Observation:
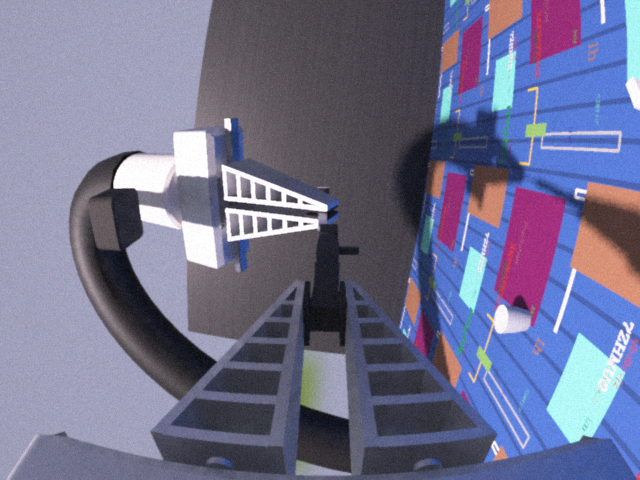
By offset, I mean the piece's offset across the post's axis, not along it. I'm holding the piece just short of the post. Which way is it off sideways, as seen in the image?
Right.
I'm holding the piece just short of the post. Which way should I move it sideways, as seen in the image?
Left.
